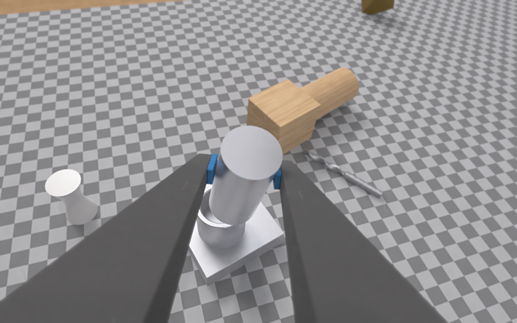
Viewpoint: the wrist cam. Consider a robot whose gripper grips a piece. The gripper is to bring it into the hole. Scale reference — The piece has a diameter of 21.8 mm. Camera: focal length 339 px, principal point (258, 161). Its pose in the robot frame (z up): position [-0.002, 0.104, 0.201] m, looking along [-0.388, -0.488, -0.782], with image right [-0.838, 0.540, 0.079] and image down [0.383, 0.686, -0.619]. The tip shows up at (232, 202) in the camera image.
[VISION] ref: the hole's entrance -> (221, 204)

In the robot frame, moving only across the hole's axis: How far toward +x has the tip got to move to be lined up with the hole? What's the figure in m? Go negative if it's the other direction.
-0.003

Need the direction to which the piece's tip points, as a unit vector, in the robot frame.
[0.03, -0.19, -0.98]

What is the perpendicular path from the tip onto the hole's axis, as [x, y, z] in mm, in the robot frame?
[-2.6, -16.0, 0.0]

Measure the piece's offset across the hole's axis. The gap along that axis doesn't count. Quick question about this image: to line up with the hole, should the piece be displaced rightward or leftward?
It should be displaced leftward.

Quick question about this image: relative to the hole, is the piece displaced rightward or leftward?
It's displaced rightward.

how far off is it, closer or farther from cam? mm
closer, 15 mm

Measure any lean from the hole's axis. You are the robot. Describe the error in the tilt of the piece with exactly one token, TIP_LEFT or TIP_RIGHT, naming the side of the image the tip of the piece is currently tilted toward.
TIP_LEFT

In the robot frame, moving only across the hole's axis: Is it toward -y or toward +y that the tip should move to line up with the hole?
-y

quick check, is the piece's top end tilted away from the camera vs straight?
no

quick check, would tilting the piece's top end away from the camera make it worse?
no

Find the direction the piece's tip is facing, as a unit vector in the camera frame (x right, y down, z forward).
[-0.21, 0.49, 0.85]

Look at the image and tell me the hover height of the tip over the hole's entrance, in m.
0.027 m

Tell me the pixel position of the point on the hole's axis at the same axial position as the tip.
(220, 175)

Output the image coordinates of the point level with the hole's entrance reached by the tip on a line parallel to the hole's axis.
(231, 229)
